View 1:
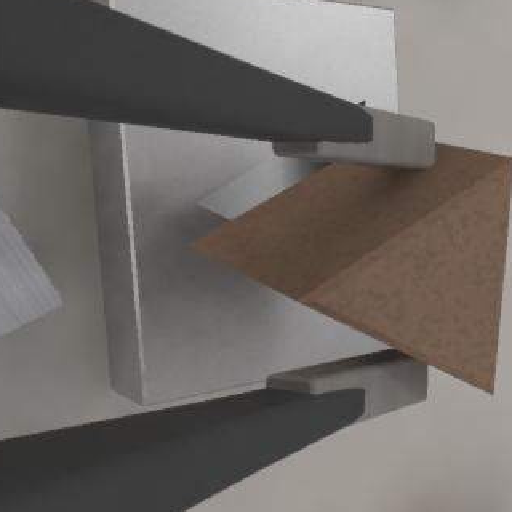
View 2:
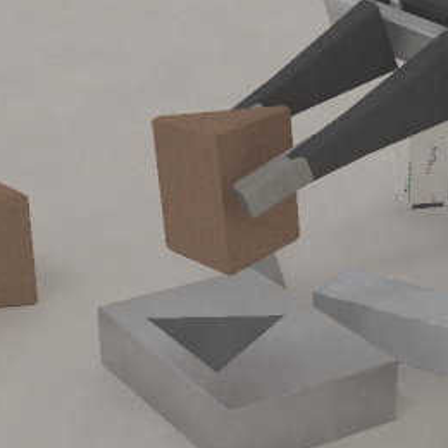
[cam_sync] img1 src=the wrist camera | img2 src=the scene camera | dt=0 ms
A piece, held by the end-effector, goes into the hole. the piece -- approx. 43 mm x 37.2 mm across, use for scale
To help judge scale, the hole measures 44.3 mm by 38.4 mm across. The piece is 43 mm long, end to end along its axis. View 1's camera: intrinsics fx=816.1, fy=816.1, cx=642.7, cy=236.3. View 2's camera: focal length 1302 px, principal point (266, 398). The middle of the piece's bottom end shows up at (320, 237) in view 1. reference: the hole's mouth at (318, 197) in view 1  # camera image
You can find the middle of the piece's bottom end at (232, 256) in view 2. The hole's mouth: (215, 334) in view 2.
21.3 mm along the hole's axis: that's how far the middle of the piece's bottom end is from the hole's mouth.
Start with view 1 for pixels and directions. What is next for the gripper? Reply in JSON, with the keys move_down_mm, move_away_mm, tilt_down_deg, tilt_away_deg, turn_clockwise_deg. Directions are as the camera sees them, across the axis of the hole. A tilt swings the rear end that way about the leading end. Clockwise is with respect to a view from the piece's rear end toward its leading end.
{"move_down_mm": -8.4, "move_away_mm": 9.9, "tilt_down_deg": -9, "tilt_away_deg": -1, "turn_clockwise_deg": -2}
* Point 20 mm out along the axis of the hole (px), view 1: (364, 197)
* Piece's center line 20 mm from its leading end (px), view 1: (373, 258)
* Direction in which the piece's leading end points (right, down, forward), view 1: [-0.74, -0.19, 0.64]
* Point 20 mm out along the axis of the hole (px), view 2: (214, 275)
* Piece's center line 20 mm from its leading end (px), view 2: (226, 192)
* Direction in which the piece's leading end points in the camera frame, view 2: [0.08, 0.93, 0.37]
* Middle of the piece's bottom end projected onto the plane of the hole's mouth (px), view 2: (233, 317)
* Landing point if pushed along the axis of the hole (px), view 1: (272, 233)
